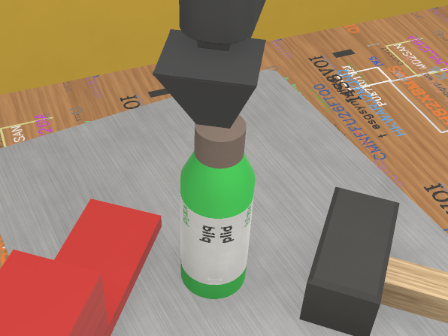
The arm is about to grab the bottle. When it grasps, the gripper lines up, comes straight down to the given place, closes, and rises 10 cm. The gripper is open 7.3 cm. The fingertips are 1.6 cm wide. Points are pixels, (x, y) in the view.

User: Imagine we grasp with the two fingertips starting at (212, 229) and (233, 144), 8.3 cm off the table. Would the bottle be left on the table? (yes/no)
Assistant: no
